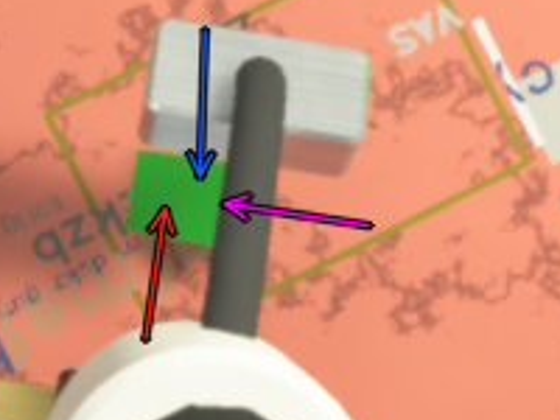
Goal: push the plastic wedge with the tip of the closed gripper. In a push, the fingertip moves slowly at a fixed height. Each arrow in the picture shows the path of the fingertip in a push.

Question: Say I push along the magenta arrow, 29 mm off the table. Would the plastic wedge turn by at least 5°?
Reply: No.
